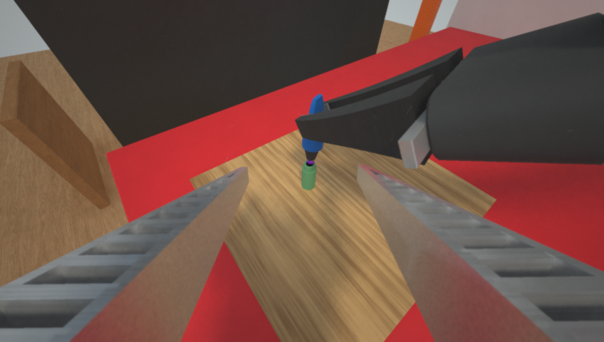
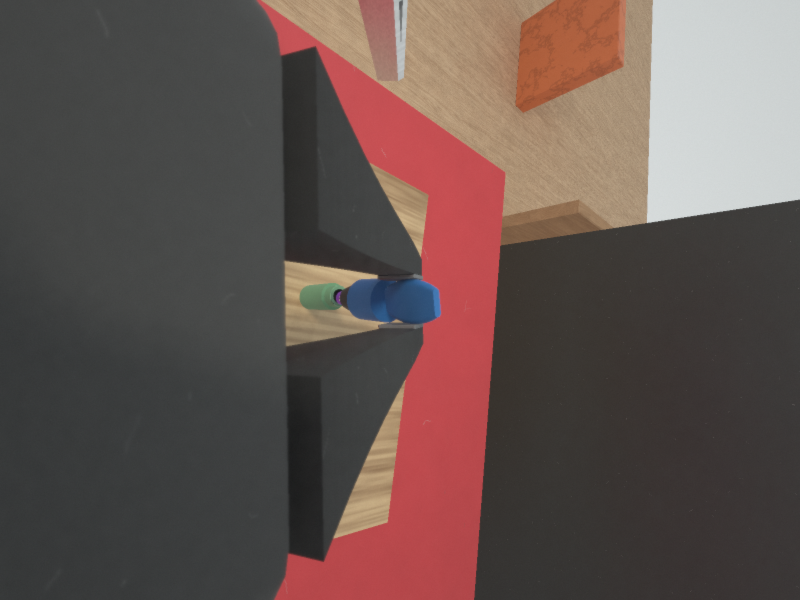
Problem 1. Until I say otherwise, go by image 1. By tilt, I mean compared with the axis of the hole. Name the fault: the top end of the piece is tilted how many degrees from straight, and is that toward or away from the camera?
2.1 degrees away from the camera
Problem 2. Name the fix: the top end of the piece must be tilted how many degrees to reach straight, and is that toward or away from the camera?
2.1 degrees toward the camera
